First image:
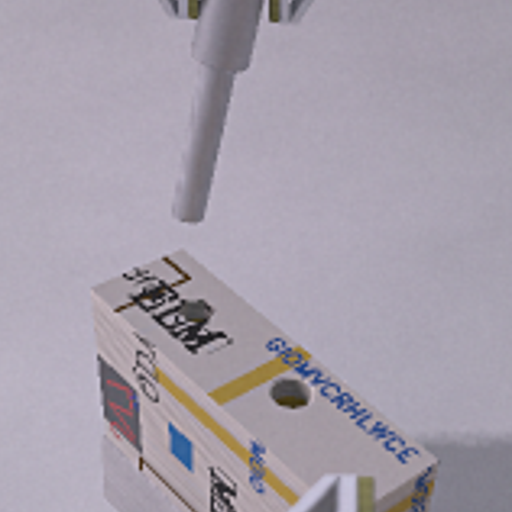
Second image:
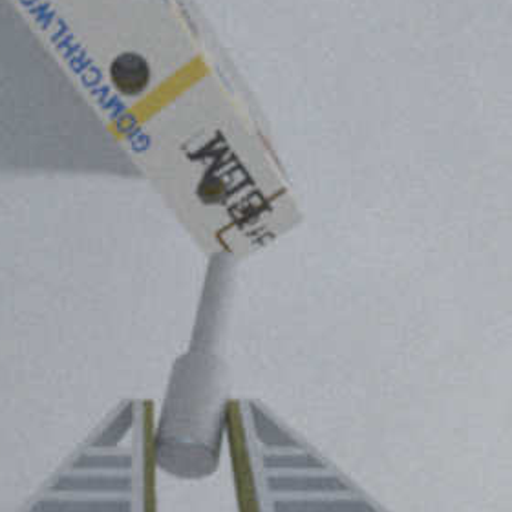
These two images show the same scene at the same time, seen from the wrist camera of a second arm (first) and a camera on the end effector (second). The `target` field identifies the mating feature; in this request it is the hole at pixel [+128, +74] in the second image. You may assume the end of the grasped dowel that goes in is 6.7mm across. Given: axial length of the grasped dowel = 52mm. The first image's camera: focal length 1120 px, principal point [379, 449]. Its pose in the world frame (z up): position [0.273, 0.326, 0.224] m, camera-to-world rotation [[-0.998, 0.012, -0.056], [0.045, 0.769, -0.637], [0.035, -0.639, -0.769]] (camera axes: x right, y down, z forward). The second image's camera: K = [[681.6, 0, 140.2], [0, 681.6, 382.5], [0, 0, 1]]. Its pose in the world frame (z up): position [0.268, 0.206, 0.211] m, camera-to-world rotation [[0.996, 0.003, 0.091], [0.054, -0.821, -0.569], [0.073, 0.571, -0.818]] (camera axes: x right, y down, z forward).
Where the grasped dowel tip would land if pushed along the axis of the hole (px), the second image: [217, 227]

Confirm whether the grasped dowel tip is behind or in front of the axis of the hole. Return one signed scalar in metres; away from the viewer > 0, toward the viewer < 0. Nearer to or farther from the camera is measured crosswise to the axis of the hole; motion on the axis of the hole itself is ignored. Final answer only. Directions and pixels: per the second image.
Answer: 0.0354
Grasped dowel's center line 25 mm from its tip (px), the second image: [207, 344]
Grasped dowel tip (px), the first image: [187, 216]

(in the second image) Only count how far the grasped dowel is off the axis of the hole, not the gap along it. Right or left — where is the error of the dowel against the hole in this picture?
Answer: Right

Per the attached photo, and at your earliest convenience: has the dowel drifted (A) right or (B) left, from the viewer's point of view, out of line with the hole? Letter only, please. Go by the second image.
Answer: A
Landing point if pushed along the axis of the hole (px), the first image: [188, 283]
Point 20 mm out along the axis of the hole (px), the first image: [296, 312]
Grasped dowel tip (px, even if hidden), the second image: [224, 262]
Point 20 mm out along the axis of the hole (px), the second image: [127, 104]

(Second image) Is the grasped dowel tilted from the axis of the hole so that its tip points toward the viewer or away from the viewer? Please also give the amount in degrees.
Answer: 8 deg toward

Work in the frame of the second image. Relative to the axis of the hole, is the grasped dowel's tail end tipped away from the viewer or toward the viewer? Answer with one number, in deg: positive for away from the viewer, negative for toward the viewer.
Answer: 8
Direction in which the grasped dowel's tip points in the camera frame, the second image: [0.20, -0.72, 0.66]
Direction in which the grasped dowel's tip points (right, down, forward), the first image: [-0.28, 0.78, 0.56]
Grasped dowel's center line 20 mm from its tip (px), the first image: [206, 122]
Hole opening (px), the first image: [291, 391]

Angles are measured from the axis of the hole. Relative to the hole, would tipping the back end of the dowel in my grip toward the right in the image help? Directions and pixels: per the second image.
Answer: Yes

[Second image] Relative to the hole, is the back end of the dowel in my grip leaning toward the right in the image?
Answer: No
